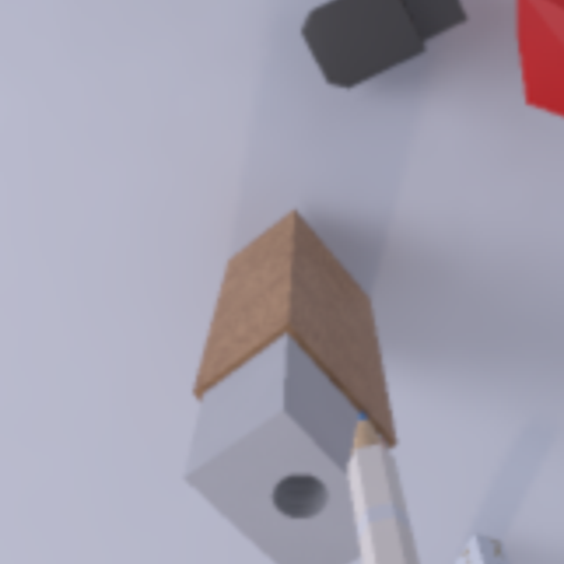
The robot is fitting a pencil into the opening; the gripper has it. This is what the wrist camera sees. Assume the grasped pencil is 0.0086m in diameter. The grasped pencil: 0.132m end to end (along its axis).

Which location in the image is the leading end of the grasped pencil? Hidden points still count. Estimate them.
(361, 413)
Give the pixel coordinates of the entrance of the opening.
(300, 496)
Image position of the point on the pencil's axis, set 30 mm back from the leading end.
(382, 519)
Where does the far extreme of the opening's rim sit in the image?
(301, 518)
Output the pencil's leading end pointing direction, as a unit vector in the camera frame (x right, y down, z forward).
[-0.09, -0.40, 0.91]
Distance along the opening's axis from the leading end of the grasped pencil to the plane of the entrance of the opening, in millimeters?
11 mm
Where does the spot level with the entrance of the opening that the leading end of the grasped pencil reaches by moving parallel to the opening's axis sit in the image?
(358, 386)
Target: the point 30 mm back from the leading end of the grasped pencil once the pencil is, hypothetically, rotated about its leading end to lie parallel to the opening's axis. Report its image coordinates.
(372, 504)
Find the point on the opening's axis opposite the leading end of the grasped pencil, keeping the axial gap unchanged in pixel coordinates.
(300, 528)
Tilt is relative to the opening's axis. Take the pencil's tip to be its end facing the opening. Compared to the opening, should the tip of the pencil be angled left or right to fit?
Right.
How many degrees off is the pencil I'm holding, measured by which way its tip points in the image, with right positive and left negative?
-3°
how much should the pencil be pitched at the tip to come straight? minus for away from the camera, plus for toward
-6°
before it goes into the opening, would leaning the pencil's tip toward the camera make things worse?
yes
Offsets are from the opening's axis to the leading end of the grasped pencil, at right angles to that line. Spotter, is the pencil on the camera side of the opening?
Yes
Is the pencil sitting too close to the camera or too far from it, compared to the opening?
Too close
